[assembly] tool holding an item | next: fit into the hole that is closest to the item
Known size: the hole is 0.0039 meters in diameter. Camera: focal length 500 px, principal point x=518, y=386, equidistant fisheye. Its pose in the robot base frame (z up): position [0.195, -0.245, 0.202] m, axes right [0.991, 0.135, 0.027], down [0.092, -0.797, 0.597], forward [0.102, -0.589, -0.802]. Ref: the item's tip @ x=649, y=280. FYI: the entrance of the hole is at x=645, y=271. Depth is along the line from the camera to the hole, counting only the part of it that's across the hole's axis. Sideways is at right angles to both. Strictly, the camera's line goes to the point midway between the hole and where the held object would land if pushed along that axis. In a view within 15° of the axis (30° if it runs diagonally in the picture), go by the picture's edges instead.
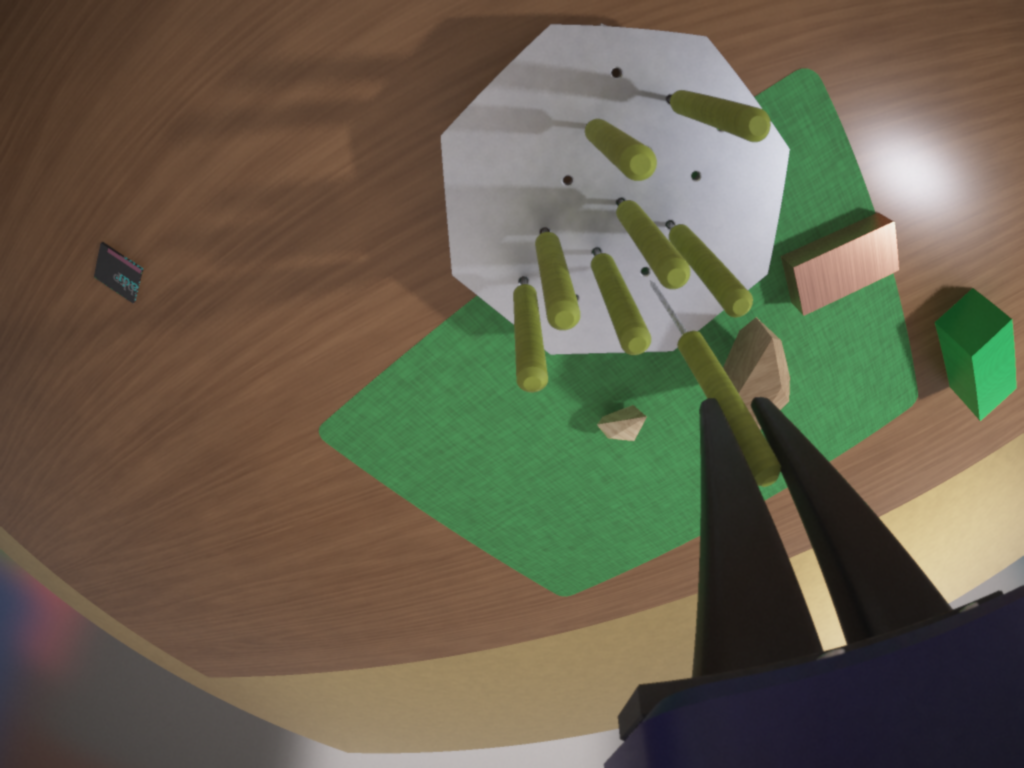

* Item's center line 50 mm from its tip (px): x=707, y=369
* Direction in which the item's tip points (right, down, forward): [-0.18, -0.71, 0.68]
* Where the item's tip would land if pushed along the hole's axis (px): x=641, y=266
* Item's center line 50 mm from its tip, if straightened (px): x=690, y=350
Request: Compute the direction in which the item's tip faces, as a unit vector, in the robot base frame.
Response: [-0.18, 0.14, -0.97]
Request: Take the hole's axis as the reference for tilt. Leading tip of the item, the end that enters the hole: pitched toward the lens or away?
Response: Toward the lens
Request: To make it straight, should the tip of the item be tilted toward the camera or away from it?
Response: The tip should be tilted 13° away from the camera.
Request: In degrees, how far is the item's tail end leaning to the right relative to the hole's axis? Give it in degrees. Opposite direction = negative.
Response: +2
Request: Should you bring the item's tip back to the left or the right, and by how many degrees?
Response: The right, 2°
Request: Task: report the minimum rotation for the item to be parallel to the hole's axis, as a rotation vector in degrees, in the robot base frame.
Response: [-8, -10, 0]
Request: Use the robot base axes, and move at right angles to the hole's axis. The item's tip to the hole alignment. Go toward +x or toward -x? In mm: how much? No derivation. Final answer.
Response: +x, 2 mm
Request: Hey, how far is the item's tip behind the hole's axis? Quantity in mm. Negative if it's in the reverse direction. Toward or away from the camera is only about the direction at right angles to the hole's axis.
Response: -3
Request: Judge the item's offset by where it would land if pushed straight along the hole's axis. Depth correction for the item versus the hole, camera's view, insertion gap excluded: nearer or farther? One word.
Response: farther
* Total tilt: 13°
